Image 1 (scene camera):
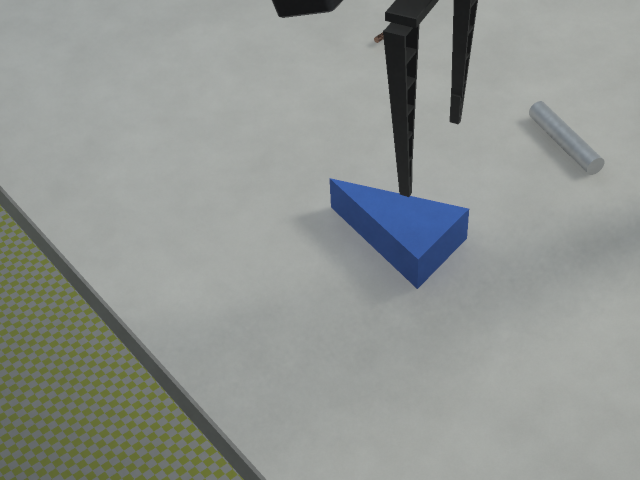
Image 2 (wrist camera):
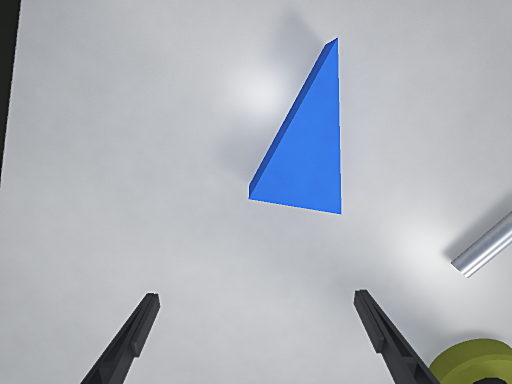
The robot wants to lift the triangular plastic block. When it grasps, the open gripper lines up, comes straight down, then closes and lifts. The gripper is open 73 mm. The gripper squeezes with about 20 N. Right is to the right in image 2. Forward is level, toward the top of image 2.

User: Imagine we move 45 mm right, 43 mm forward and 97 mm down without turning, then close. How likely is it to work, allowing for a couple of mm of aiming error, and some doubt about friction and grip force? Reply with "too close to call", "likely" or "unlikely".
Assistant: likely
